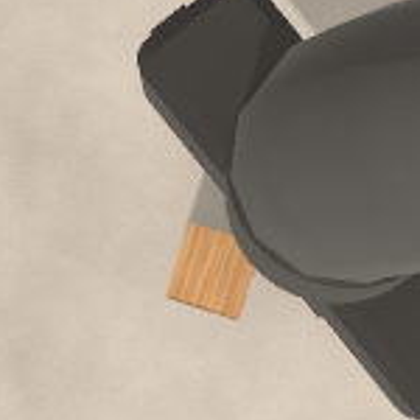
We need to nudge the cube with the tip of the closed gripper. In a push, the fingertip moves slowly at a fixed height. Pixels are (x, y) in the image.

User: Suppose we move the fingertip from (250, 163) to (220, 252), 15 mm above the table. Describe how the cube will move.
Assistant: It slides along with almost no turn.
